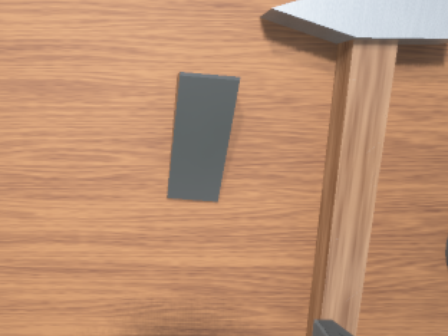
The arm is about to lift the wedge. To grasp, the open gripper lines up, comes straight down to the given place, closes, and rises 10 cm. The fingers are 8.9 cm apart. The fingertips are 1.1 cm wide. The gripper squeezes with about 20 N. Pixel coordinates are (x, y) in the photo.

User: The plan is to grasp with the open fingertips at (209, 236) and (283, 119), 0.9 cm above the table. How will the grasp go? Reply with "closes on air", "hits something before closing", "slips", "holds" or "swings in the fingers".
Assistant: closes on air
